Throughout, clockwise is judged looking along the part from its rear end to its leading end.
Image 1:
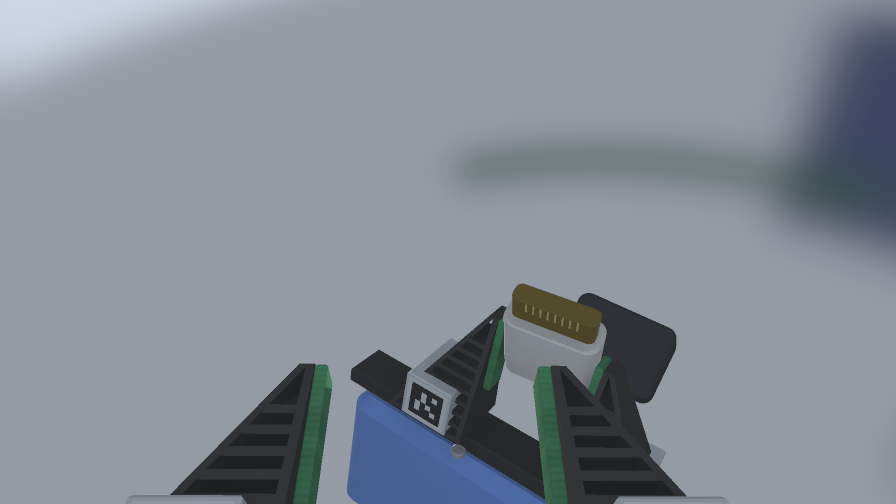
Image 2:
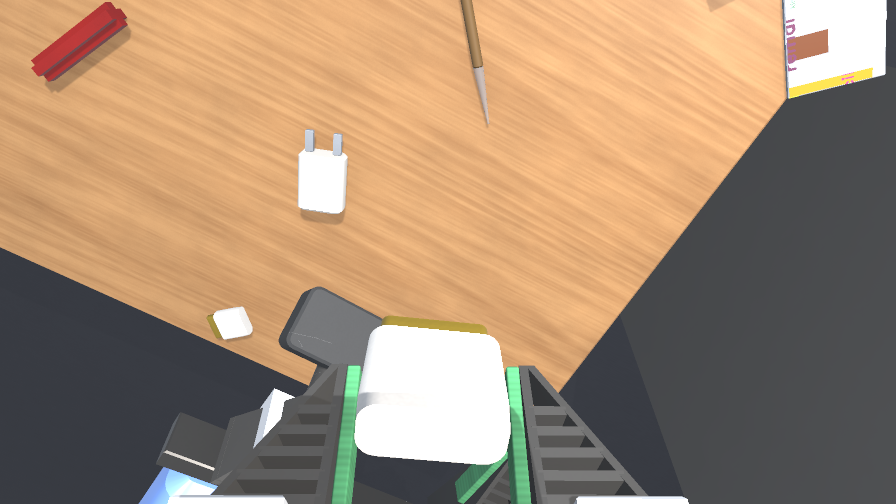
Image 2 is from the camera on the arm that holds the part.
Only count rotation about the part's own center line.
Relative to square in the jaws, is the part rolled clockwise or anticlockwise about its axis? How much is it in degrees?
6° clockwise
